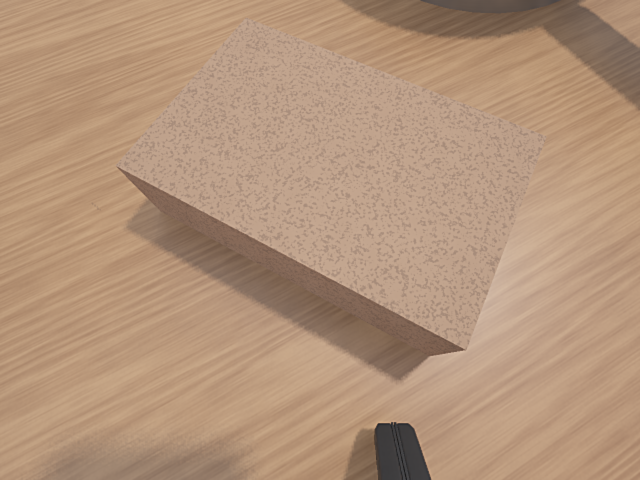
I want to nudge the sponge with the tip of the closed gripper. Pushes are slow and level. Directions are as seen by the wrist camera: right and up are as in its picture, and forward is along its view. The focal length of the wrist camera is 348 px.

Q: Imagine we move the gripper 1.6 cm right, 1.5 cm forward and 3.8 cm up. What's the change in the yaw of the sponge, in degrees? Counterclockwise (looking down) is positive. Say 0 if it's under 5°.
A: 16

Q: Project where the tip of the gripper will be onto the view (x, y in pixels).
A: (435, 274)
